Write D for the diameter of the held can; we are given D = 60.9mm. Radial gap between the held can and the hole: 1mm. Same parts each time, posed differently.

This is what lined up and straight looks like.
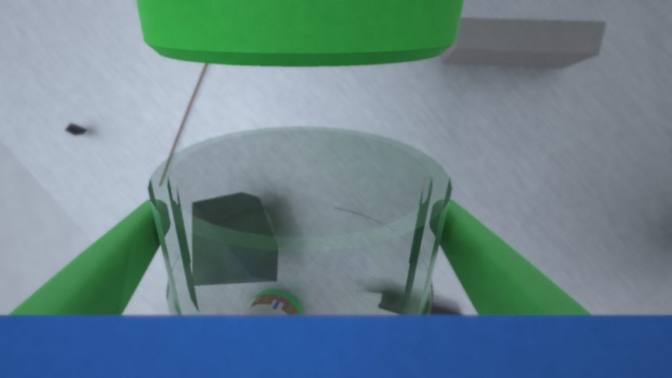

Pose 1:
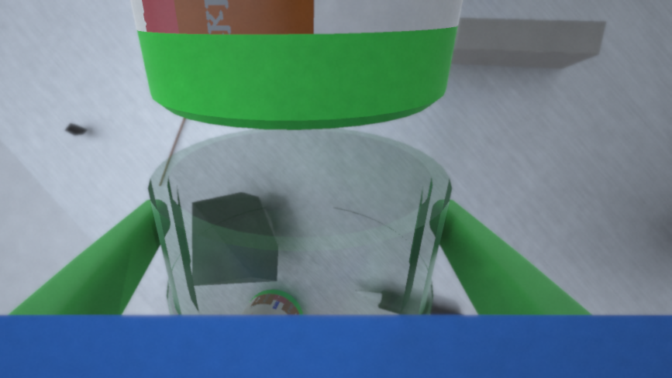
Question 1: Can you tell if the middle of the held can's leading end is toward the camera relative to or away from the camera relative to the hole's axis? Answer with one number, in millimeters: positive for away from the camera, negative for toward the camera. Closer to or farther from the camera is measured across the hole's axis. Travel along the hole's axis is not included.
-0.8
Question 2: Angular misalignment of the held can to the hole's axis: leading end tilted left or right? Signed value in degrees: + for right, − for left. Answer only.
0.7
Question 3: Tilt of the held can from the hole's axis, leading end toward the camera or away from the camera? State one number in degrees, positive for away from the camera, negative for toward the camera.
0.0

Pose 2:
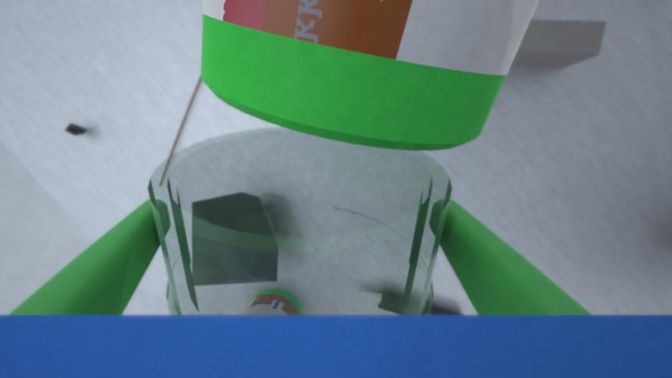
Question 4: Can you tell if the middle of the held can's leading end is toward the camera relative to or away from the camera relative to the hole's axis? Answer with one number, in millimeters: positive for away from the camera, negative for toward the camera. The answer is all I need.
0.8
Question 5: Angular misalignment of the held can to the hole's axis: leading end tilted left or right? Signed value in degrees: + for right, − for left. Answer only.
-9.9

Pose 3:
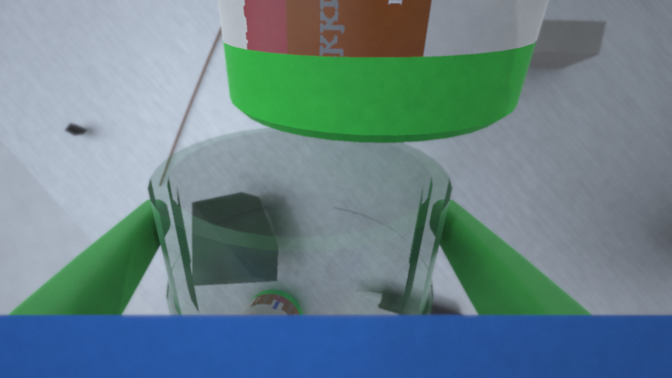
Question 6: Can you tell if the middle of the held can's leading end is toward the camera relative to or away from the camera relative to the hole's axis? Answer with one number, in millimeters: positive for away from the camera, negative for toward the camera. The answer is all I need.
2.9
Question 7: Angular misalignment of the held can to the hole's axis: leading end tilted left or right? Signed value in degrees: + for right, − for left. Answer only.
0.9
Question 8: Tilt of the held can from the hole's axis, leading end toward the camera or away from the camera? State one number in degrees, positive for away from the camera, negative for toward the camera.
2.4

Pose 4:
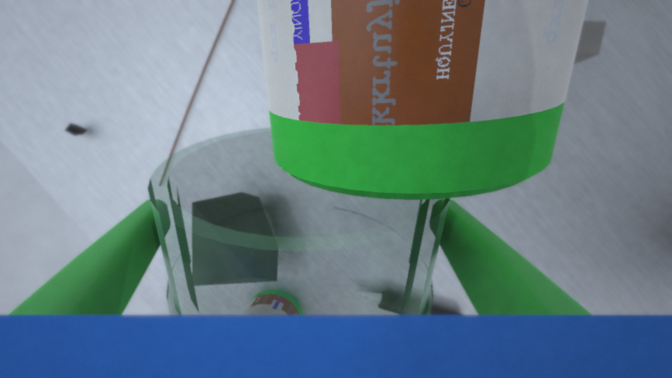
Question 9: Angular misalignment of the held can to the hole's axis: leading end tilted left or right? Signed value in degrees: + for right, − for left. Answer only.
4.7
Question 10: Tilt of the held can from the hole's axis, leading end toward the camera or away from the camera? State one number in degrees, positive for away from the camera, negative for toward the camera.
-4.0
